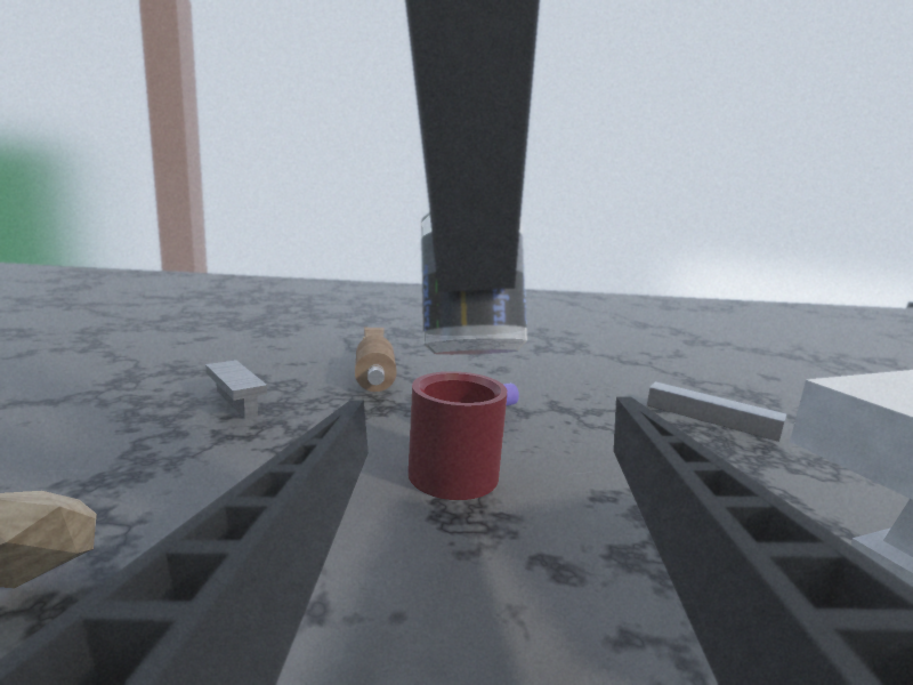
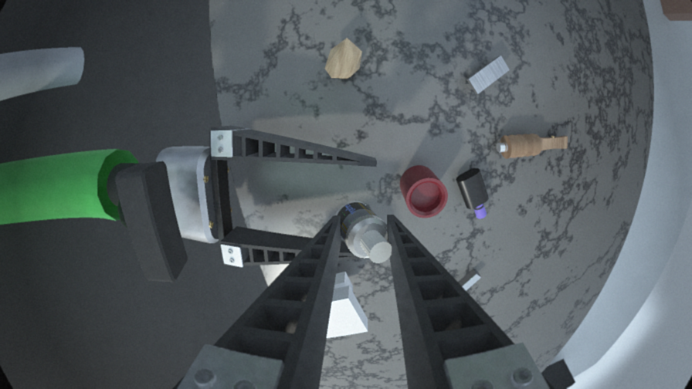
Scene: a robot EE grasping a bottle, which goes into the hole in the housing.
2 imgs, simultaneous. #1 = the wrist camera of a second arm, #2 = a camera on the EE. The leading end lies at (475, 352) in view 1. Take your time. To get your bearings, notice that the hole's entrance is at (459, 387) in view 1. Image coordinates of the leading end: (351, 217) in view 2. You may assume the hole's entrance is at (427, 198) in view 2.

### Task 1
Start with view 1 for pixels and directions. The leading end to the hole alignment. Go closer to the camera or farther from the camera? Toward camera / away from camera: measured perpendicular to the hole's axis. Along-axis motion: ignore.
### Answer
Farther
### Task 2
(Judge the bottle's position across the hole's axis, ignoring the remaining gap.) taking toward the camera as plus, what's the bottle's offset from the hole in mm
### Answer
+51.7 mm
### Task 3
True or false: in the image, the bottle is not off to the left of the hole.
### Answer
True
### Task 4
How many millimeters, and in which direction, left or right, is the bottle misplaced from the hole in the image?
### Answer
3.3 mm, right
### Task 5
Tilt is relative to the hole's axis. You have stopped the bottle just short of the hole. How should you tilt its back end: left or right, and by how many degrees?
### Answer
Right, 6°
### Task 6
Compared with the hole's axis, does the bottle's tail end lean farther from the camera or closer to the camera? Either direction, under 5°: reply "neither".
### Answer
Farther
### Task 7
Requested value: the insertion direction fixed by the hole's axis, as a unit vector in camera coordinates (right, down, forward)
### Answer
[-0.07, 0.96, 0.27]
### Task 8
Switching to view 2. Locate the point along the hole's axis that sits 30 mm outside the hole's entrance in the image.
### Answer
(439, 219)
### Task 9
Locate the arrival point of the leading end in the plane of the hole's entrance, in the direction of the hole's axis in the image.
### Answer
(353, 198)
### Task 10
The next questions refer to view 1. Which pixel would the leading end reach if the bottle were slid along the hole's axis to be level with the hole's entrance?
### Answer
(466, 468)
